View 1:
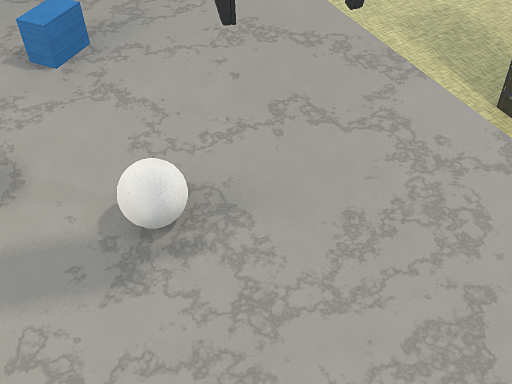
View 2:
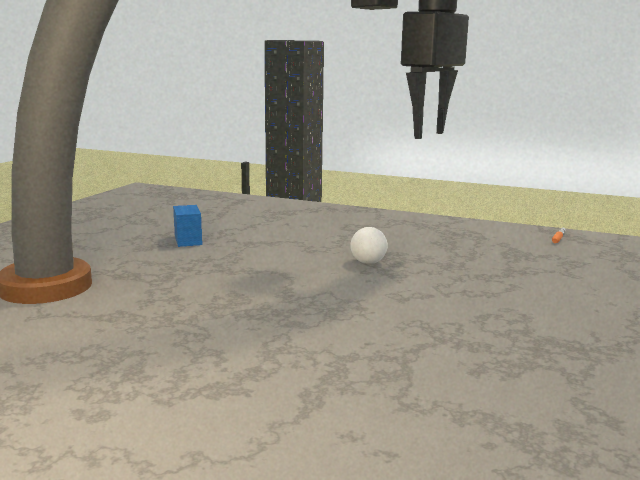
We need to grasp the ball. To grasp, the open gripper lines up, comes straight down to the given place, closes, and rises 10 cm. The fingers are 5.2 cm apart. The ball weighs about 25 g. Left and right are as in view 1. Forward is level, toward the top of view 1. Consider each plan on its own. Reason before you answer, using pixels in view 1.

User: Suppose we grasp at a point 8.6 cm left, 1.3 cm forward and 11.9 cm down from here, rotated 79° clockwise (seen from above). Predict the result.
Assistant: Open fingertips: (135, 164) and (158, 217)
Their height above the table: 2.4 cm
Way in: clear.
The fingers overlap it by 1.9 cm from their tips.
Width at the pads: 4.2 cm
Once gripped, the pads press on it about 10° from head-on.
Weight: about 25 g
Center of mass: (152, 193), 0.3 cm horizontally from the middle of where it's gripped
The pads can hold that.
Answer: It's held firmly, and lifts cleanly.

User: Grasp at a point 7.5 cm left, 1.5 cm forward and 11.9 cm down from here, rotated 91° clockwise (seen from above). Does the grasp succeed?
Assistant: Open fingertips: (161, 161) and (169, 218)
Their height above the table: 2.4 cm
Way in: clear.
The fingers overlap it by 1.9 cm from their tips.
Width at the pads: 4.0 cm
Once gripped, the pads press on it about 20° from head-on.
Weight: about 25 g
Center of mass: (152, 193), 0.8 cm horizontally from the middle of where it's gripped
The pads can hold that.
Answer: Yes

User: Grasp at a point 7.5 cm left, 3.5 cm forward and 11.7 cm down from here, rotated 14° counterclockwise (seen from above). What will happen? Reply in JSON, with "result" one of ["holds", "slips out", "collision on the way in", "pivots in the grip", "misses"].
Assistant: Open fingertips: (127, 177) and (204, 152)
Their height above the table: 2.6 cm
Way in: a finger hits the ball at (125, 170).
Answer: {"result": "collision on the way in"}
